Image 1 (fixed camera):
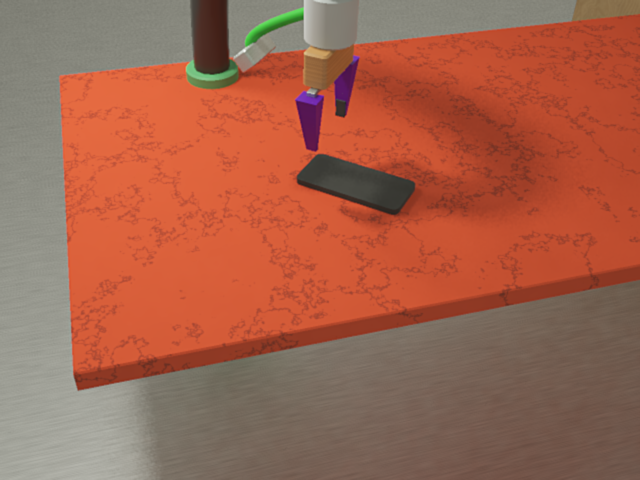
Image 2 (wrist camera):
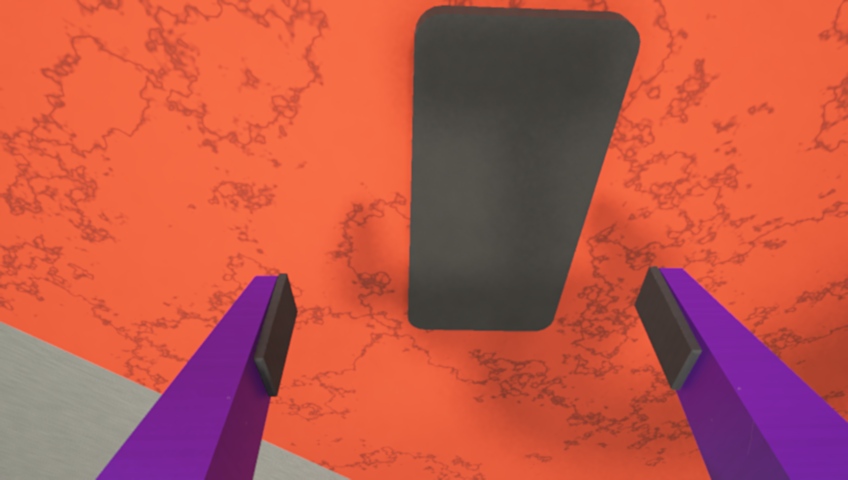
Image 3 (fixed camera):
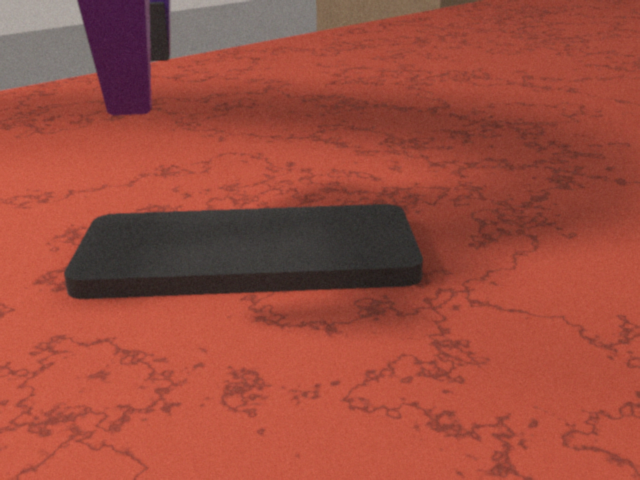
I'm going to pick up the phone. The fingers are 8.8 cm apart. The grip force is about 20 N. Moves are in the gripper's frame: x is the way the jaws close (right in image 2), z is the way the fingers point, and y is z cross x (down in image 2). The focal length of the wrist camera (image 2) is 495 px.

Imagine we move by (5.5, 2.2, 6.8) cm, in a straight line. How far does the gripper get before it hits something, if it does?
All the way

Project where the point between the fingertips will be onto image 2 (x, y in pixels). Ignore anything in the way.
(593, 199)
